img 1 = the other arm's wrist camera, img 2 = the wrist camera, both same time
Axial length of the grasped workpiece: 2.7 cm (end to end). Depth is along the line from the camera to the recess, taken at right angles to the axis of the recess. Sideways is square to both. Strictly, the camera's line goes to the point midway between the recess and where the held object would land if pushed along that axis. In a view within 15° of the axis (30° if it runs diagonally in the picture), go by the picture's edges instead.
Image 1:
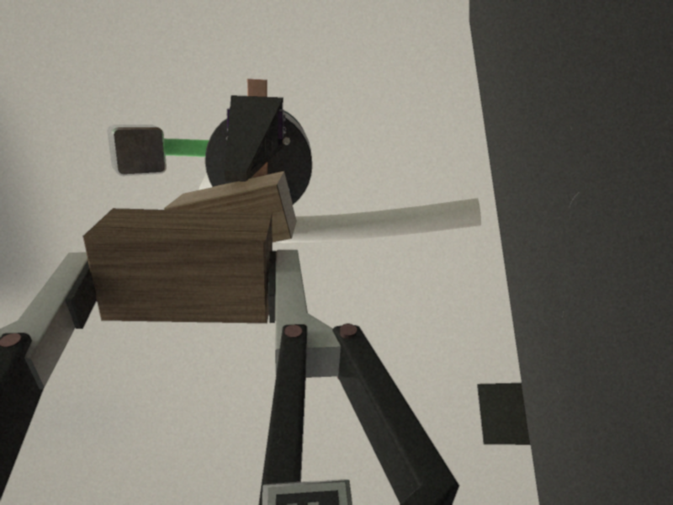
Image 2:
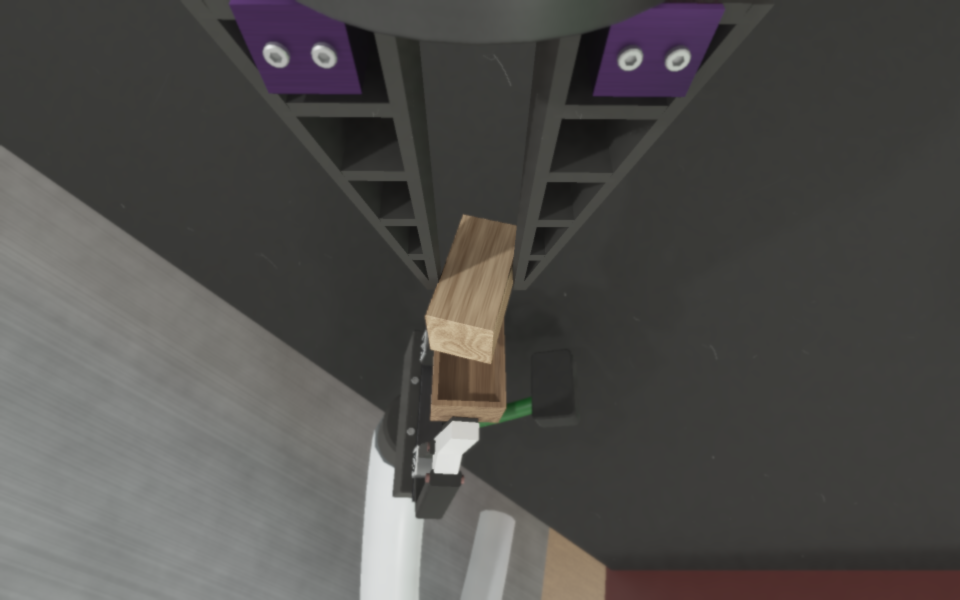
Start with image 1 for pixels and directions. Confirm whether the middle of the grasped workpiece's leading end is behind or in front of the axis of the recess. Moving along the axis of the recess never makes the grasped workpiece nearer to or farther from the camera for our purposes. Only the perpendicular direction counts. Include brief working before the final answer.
Image 1: leading end at x=228, y=223, recess at x=196, y=250
Image 2: leading end at x=476, y=305, recess at x=469, y=345
Let g be the gap along the axis, d the offset away from image 1's camera, and s the offset to the right in image 1
s ≈ 6.6 mm
In image 1 it looks 15.4 mm out along the axis: 0.5 g - 0.87 d + 0.03 s = 15.4
In image 2 it looks -1.0 mm across the axis (right is positive): -0.79 d - 0.61 s = -1.0
Solving: g = 23.7 mm, d = -3.8 mm
Final answer: In front
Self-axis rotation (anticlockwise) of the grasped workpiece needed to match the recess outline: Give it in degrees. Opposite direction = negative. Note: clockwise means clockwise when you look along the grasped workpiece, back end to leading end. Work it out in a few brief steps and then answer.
Across its leading end, its midline runs from x=220, y=197 to x=236, y=249
Matched to the recess, that would run from x=227, y=196 to x=229, y=250
So it's rolled about 15° clockwise
Final answer: 15
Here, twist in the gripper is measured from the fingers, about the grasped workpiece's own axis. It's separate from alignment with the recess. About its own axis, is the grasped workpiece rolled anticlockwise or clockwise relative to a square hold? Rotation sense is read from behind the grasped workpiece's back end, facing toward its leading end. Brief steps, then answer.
Across its leading end, its midline runs from x=220, y=197 to x=236, y=249
Square in the fingers, that would run from x=227, y=196 to x=229, y=250
So it's rolled about 15° clockwise
Final answer: Clockwise
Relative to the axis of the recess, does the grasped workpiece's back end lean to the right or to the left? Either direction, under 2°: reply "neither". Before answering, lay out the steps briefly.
Leading end at x=228, y=223
20 mm back along its center line: x=237, y=210
If it were straight, that would be at x=235, y=206
The difference has a component of 3.7 px to the right
At about 2.24 px/mm, that's 3.7 / 2.24 = 1.7 mm
Its back end leans asin(1.7 / 20) = 5° that way, so its leading end points to the left
Final answer: Right
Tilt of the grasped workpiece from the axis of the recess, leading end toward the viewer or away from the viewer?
Toward
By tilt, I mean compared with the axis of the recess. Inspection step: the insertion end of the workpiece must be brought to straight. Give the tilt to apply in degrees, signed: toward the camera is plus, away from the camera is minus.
-4°
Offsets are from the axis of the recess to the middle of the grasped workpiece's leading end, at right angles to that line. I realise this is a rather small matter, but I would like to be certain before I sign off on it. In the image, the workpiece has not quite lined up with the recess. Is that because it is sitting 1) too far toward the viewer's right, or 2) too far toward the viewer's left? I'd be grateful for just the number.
1
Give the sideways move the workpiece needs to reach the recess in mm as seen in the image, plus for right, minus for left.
-6.6 mm
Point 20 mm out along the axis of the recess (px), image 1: x=208, y=228
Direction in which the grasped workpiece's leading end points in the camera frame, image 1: [0.00, 0.36, -0.93]
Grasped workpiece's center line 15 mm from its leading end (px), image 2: x=476, y=285
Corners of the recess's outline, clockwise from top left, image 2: x=442, y=294, x=498, y=298, x=500, y=402, x=437, y=399
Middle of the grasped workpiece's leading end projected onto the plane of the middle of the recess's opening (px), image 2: x=471, y=330
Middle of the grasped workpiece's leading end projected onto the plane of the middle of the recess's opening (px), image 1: x=217, y=249
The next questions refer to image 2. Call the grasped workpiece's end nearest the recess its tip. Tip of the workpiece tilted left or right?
Right
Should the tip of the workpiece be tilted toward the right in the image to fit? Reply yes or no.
no
